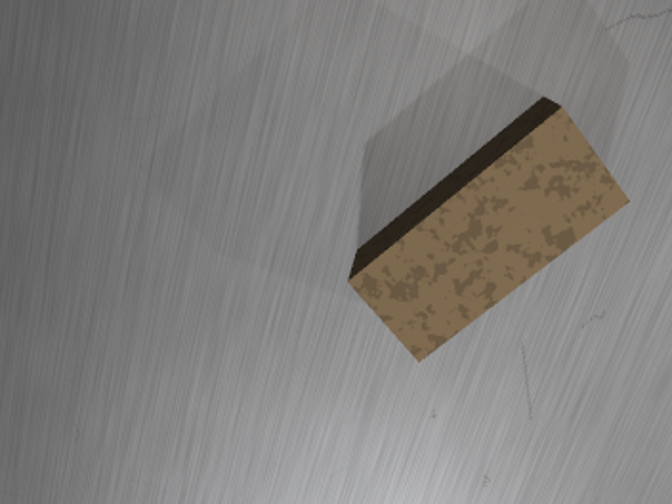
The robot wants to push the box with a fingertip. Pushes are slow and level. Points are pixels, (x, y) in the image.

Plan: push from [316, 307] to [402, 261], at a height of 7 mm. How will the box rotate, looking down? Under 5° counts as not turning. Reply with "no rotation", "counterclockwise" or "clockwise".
no rotation
